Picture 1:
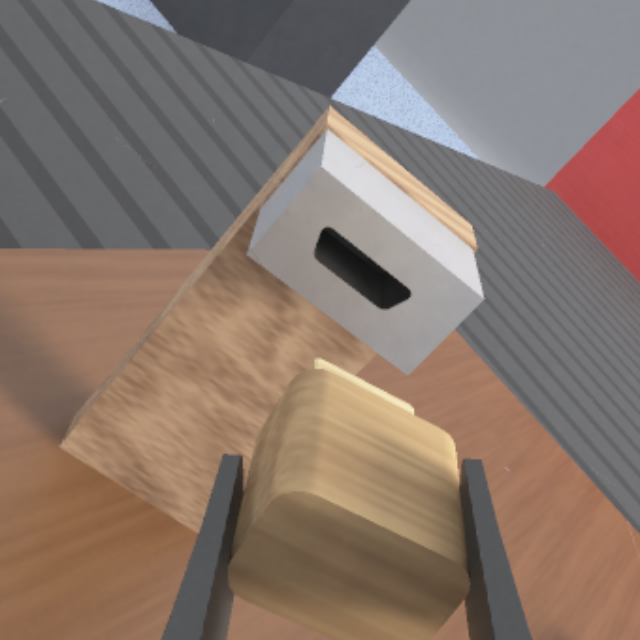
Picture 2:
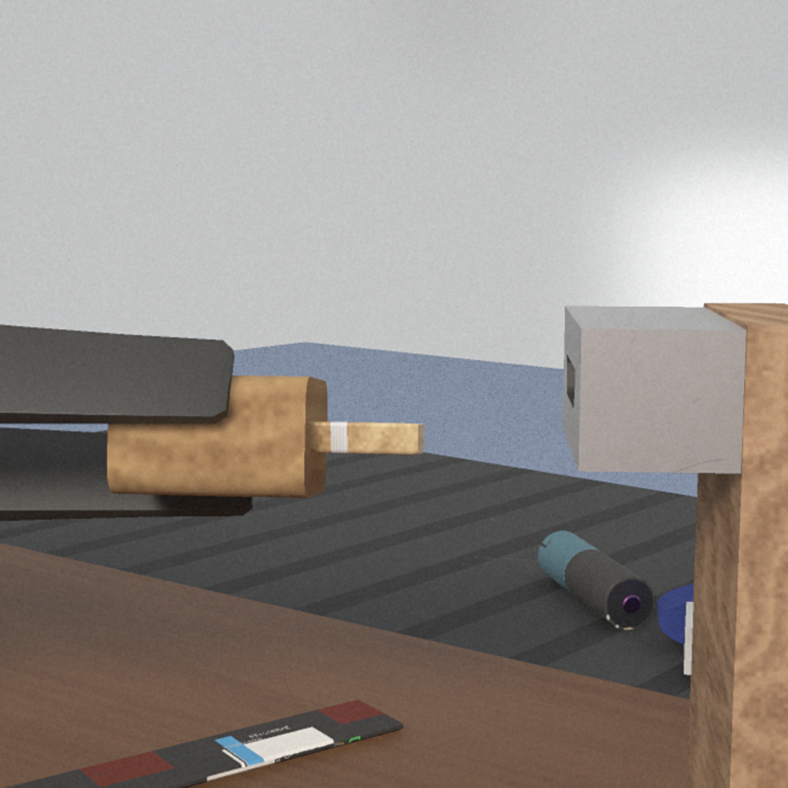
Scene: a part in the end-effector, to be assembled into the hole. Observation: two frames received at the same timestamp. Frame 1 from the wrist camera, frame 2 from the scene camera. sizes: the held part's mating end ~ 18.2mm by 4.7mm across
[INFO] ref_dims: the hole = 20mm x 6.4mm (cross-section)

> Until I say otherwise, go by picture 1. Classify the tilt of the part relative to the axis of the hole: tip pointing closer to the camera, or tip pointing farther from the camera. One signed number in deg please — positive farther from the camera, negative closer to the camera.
0.9
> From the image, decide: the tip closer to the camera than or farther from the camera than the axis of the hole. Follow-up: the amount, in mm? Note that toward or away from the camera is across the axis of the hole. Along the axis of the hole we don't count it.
farther, 10.8 mm
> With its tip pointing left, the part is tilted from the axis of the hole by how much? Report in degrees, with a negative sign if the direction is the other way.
-0.8
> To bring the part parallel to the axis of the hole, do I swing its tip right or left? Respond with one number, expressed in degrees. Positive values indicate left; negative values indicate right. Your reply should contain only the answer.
0.8
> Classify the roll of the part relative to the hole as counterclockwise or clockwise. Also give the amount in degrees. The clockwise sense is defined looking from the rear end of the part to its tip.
counterclockwise, 10.0 deg
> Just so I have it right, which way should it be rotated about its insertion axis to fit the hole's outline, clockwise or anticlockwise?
Clockwise
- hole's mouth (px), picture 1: (359, 271)
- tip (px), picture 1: (359, 392)
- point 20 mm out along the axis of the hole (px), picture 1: (358, 322)
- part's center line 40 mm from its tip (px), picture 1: (349, 551)
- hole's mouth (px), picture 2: (570, 381)
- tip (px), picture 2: (421, 438)
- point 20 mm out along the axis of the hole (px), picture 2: (443, 380)
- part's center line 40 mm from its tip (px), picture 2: (165, 434)
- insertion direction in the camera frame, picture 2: [1.00, 0.01, -0.05]
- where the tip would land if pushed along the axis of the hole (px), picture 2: (572, 440)
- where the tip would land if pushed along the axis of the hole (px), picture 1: (360, 327)
